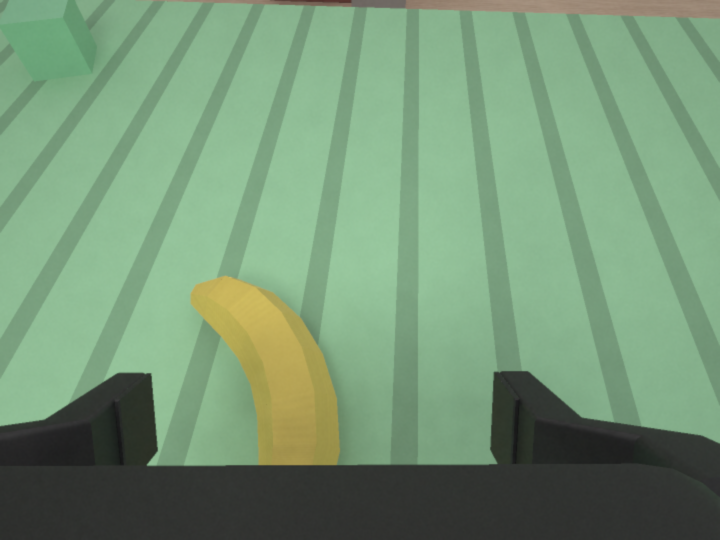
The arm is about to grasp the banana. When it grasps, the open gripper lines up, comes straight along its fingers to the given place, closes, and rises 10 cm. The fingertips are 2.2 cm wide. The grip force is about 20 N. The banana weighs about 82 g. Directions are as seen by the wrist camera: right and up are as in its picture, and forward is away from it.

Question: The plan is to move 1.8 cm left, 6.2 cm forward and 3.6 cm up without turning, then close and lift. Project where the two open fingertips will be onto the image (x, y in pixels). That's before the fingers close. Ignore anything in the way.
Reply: (182, 272) and (401, 271)

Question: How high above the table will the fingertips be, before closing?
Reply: 6.3 cm

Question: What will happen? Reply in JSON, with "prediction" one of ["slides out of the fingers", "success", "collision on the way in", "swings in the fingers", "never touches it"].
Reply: {"prediction": "never touches it"}

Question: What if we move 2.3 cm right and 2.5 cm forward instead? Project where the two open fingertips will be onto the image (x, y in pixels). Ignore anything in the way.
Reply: (266, 387) and (542, 385)

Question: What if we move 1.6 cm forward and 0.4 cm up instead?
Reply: (179, 380) and (475, 379)

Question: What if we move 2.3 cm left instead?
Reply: (65, 412) and (401, 410)

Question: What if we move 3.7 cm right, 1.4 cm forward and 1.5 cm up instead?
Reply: (303, 346) and (604, 345)
